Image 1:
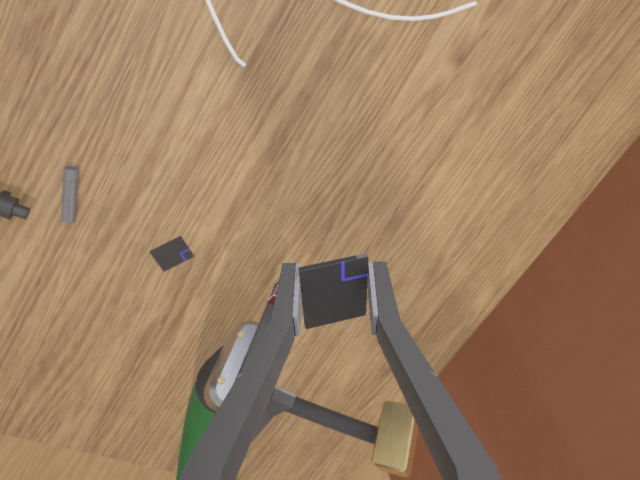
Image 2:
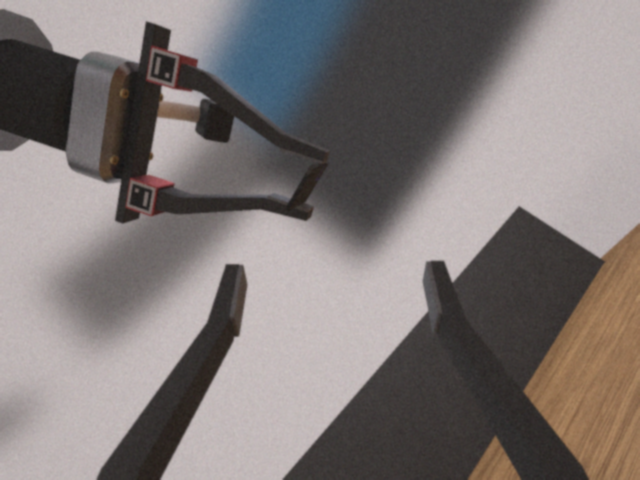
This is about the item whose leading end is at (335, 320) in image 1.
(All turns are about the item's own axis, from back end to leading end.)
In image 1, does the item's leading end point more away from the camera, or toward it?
Away

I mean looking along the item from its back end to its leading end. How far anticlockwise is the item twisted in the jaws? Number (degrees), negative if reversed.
15.0
